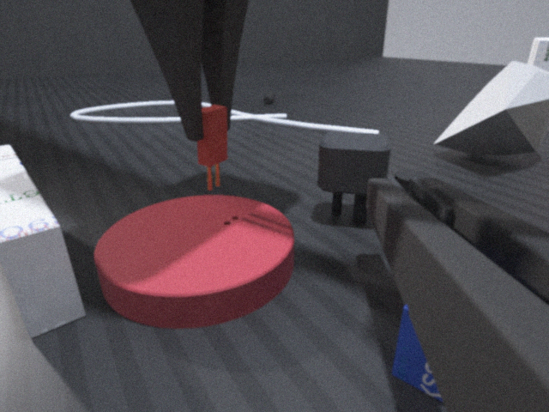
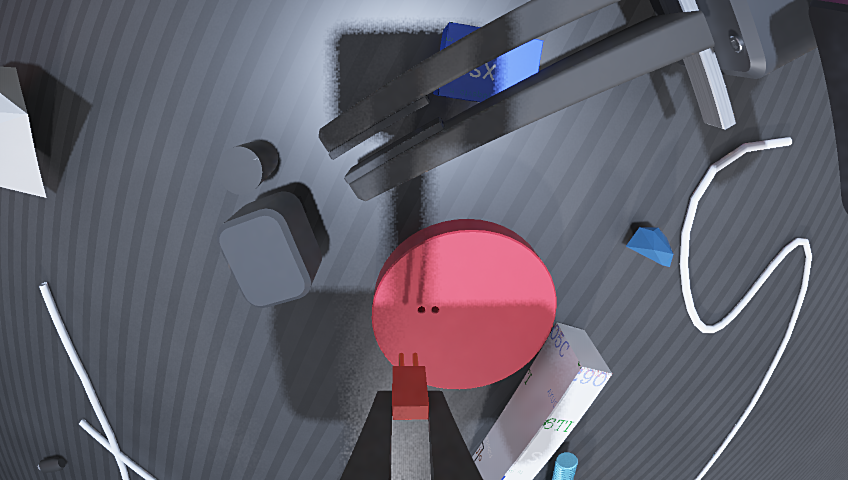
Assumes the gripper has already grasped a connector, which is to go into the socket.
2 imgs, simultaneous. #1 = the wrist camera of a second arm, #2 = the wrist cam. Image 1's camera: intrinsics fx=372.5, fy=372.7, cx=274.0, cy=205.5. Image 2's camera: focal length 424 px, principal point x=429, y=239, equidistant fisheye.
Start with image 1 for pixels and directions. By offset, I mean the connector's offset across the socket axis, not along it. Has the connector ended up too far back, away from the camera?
Yes
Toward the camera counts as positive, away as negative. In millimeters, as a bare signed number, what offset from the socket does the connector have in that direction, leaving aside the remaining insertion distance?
-15.2
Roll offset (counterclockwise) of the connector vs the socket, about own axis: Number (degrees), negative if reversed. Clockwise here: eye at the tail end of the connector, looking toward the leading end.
0
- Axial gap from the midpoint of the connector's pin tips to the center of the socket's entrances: 8.5 mm
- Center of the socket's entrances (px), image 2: x=428, y=309
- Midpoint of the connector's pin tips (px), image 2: x=408, y=354
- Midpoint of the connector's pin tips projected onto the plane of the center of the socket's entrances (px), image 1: x=215, y=205
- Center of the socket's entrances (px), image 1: x=231, y=220
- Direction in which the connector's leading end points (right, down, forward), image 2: [-0.06, -0.30, 0.95]
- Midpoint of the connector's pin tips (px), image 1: x=214, y=187
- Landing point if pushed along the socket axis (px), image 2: x=407, y=341
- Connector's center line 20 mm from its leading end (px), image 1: x=212, y=141
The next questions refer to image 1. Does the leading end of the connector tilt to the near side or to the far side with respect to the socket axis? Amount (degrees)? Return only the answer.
3° to the far side
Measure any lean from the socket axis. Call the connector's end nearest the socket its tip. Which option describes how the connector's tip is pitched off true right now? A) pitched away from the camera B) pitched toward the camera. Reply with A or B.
A
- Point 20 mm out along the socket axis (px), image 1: x=228, y=173
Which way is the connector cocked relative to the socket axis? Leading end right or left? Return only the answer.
Left
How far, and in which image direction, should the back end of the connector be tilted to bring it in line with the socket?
3° to the left
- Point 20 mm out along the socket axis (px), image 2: x=431, y=340
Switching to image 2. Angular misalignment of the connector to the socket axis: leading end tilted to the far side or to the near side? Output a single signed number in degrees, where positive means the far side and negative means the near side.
+4
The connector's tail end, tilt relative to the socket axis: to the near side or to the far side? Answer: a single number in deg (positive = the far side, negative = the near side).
-4
